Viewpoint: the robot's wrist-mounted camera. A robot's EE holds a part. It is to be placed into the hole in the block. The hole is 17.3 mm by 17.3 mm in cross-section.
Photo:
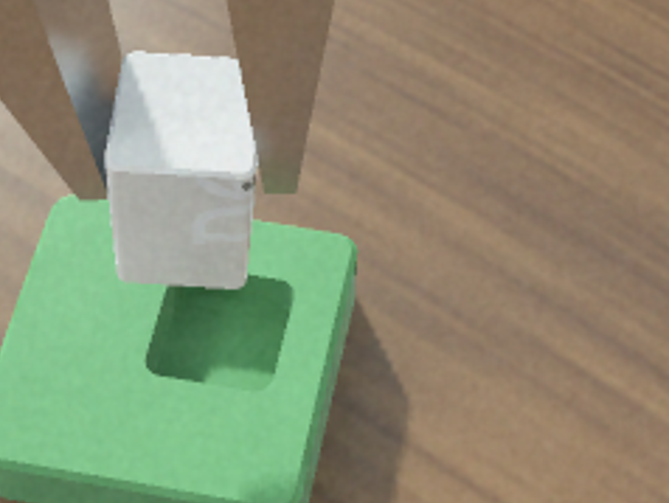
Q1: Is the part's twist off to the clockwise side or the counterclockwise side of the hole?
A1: counterclockwise
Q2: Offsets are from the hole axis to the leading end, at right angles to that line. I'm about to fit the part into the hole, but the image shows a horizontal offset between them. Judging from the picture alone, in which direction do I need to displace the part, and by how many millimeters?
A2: Right, 2.4 mm.
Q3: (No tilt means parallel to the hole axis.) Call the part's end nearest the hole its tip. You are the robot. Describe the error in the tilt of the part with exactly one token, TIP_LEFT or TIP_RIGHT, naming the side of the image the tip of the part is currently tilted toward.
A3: TIP_LEFT
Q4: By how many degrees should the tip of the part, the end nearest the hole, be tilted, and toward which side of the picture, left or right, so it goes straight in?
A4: 4° to the right
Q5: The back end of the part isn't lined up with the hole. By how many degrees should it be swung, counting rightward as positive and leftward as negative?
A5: -4°
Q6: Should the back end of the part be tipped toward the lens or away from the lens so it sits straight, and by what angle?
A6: Away from the lens, 5°
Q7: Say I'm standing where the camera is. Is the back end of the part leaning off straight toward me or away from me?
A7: Toward
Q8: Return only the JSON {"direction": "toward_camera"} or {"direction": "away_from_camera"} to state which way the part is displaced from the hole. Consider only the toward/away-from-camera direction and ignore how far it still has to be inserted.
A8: {"direction": "away_from_camera"}
